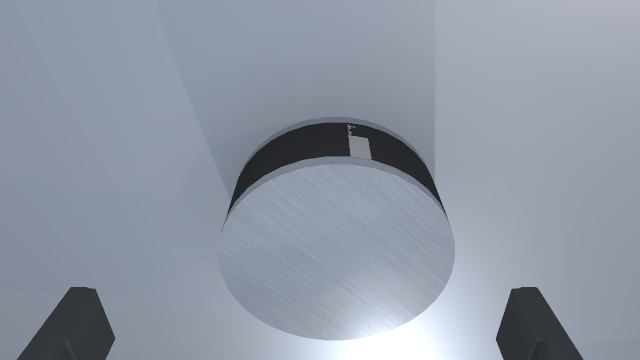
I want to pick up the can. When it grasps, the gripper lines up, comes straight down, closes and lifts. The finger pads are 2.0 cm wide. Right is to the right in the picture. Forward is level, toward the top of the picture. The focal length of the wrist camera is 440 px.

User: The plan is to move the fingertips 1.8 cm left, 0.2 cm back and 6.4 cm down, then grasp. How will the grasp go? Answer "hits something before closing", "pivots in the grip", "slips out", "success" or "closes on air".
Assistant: hits something before closing
